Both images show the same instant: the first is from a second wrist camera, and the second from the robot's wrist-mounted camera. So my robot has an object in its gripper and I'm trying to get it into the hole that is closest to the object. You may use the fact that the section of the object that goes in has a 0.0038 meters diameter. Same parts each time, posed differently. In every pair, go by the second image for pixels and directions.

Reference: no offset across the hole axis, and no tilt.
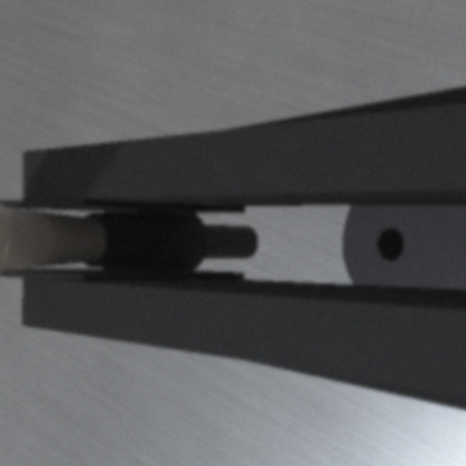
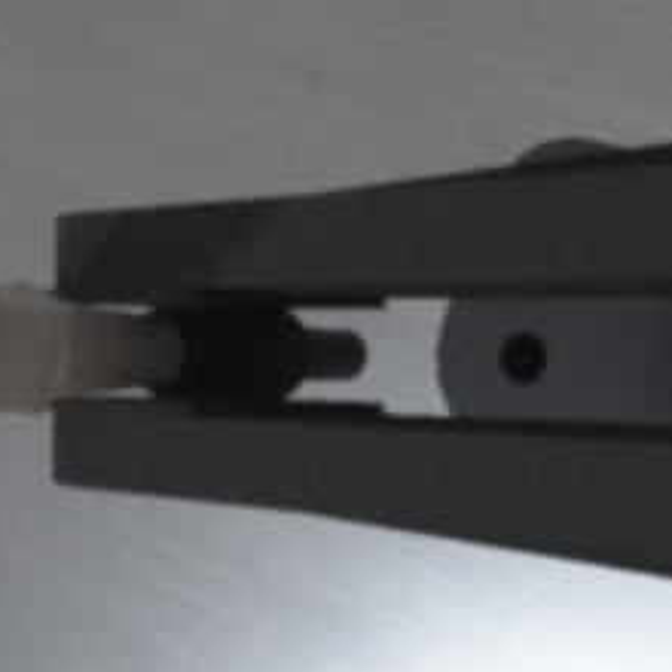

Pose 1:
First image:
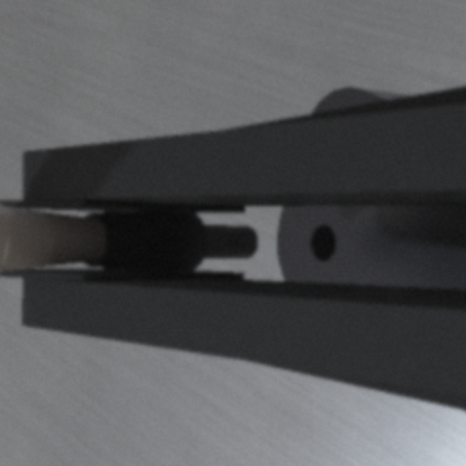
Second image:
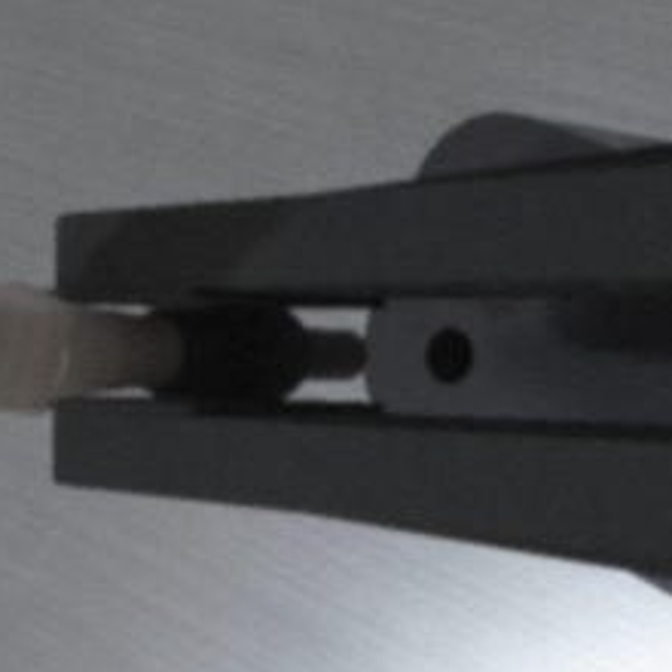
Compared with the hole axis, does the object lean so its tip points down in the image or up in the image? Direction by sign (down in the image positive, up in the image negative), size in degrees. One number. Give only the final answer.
0

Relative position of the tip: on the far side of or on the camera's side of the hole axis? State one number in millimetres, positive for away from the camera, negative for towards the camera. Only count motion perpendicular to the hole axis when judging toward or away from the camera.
1.6

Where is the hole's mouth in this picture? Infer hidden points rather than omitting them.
(448, 356)

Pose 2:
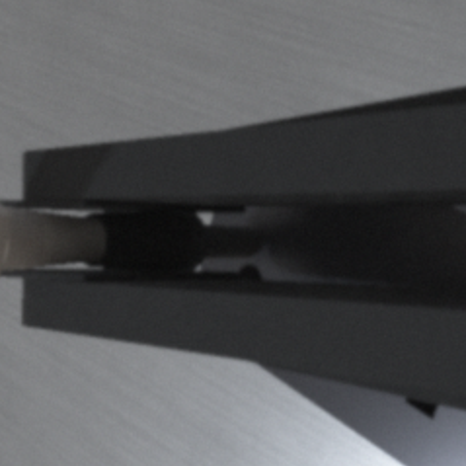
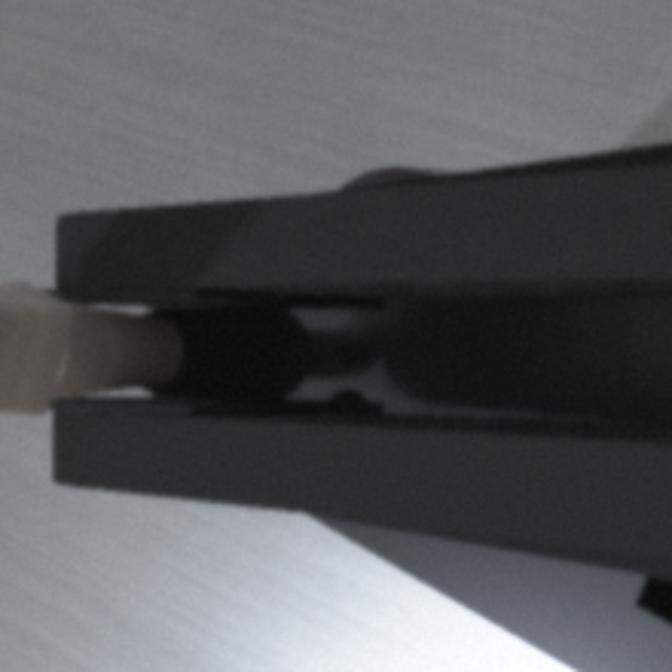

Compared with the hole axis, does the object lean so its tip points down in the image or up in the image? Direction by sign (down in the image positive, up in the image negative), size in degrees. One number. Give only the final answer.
2

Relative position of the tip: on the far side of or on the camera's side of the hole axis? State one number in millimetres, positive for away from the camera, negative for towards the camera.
-0.5

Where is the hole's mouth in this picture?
(347, 419)

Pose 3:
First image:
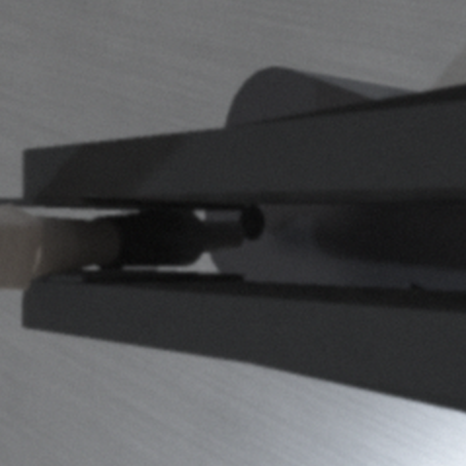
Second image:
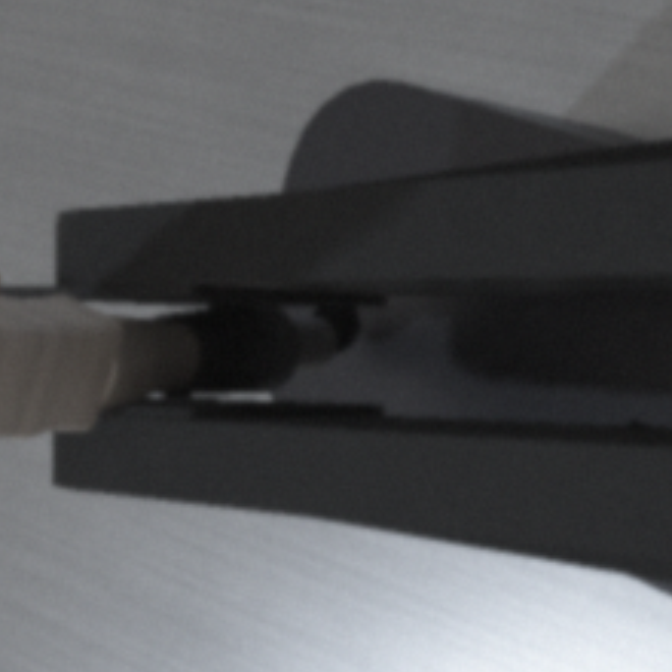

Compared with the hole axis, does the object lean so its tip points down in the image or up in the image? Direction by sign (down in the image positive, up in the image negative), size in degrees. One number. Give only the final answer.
-3

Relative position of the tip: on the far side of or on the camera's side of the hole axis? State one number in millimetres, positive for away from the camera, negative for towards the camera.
-1.2

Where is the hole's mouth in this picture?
(334, 324)
